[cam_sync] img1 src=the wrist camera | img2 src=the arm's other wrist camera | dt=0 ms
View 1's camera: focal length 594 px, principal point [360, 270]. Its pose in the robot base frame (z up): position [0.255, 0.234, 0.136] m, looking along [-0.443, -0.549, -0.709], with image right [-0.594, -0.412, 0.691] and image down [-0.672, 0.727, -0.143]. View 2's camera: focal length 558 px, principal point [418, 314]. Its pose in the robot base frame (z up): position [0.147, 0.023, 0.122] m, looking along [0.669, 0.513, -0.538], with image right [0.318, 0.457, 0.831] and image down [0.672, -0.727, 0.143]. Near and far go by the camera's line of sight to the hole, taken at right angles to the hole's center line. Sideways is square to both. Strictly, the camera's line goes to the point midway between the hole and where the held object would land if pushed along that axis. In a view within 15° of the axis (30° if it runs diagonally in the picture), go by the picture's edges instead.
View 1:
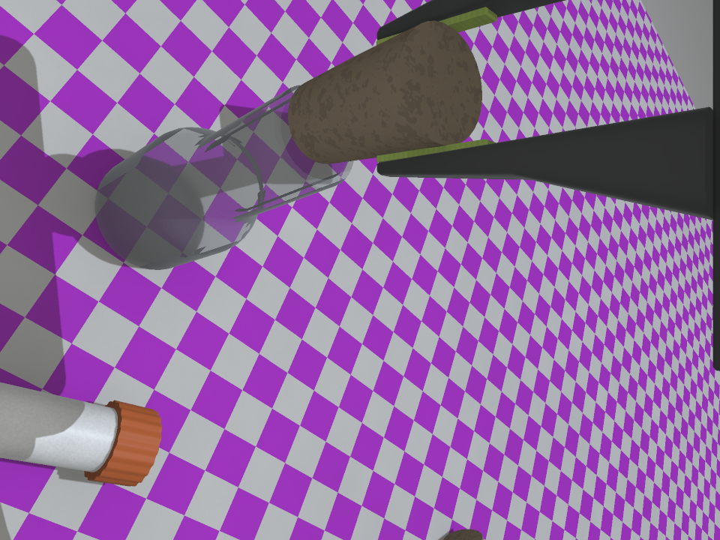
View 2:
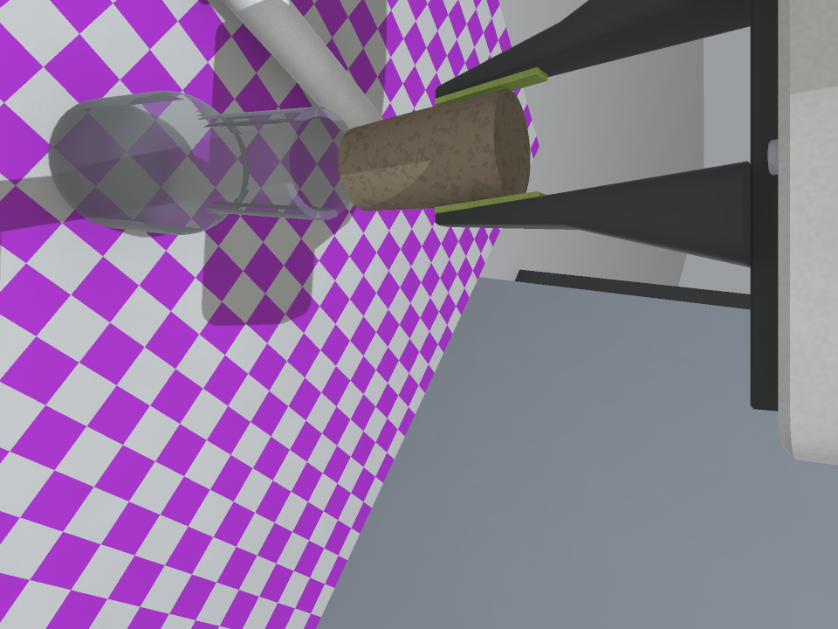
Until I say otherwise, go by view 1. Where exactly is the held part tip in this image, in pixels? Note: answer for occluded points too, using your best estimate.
[322, 122]

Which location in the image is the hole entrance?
[316, 136]

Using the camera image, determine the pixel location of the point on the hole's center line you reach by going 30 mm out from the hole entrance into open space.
[393, 99]

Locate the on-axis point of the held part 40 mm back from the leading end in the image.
[433, 87]

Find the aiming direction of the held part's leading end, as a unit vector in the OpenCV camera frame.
[-0.65, 0.00, 0.76]

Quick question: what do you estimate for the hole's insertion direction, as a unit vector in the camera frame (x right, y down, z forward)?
[-0.69, 0.14, 0.71]

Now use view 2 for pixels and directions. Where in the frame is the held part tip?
[362, 169]

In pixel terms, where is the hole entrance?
[323, 165]

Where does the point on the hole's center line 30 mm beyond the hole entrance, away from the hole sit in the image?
[414, 164]

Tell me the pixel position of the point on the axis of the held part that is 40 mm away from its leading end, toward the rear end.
[501, 148]

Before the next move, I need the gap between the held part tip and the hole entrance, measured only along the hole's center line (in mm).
9.3 mm

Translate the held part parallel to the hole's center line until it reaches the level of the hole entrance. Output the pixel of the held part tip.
[337, 169]

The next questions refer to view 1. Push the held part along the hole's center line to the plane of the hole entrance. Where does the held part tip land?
[301, 133]

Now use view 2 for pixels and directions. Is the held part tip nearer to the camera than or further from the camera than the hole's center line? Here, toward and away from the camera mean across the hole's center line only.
Further

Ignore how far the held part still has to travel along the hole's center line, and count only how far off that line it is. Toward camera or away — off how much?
5.4 mm away from the camera.

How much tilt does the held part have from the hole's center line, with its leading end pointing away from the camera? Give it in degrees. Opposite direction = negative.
-5.8

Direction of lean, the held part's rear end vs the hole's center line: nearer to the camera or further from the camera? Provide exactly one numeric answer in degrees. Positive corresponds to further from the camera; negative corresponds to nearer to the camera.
5.8

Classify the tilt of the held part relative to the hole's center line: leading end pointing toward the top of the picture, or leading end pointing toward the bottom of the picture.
Down

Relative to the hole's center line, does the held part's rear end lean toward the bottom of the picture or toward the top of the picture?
Up

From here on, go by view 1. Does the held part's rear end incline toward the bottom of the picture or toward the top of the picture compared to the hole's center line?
Down

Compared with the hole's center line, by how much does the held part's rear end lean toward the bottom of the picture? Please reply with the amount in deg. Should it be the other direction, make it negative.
5.3

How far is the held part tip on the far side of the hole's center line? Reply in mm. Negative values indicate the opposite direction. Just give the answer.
-4.9
